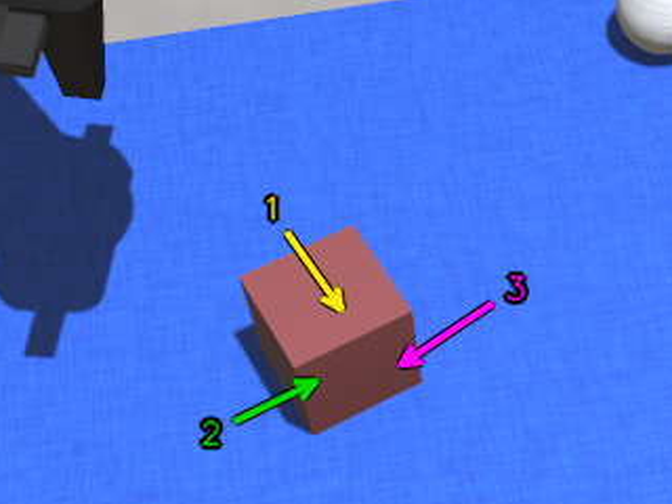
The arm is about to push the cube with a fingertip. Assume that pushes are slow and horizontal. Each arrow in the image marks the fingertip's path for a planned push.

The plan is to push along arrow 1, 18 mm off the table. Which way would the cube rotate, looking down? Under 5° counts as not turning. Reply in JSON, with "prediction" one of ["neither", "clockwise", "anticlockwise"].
{"prediction": "clockwise"}
